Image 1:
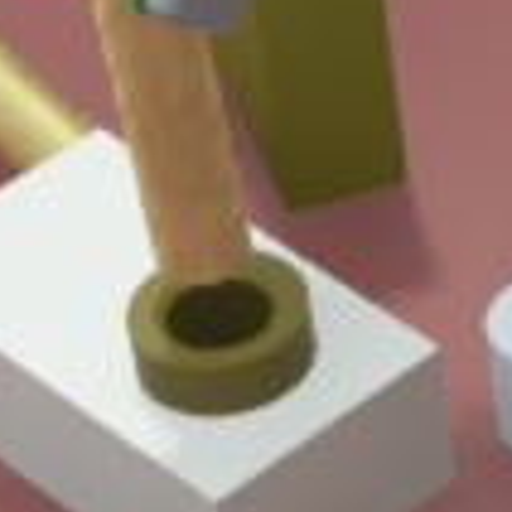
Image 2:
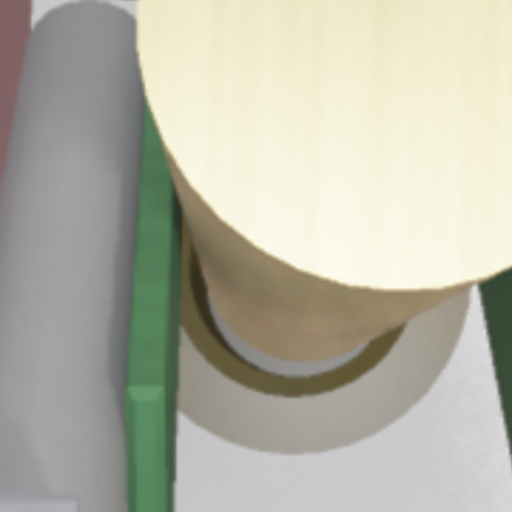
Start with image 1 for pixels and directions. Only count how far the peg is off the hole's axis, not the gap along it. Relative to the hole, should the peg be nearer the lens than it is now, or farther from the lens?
Nearer

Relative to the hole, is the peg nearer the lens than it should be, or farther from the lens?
Farther

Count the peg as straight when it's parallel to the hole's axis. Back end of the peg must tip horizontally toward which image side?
Right

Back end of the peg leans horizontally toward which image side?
Left

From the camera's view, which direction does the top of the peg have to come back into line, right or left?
Right

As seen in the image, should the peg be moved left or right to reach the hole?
Right
